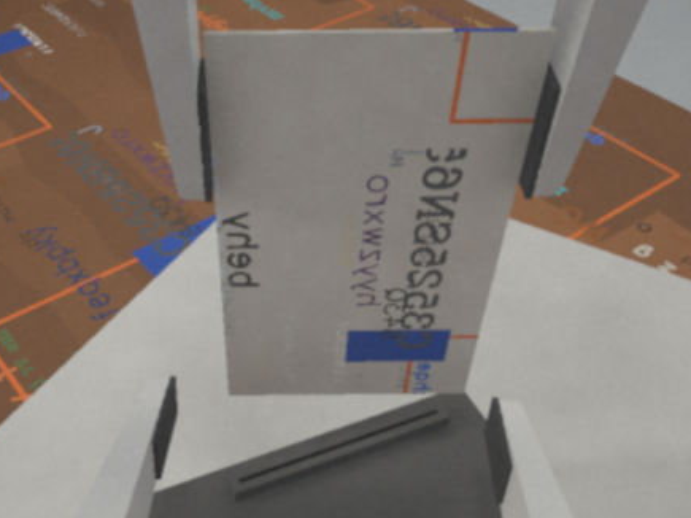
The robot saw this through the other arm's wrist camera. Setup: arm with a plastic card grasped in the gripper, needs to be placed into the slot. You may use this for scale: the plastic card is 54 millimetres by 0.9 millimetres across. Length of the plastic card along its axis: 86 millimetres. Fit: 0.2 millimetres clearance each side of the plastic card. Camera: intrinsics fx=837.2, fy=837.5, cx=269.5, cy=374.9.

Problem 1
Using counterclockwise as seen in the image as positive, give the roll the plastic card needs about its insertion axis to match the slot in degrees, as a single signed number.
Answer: 23
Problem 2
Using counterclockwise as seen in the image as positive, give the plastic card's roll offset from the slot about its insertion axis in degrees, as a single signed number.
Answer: -23
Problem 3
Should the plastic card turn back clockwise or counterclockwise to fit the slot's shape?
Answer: counterclockwise
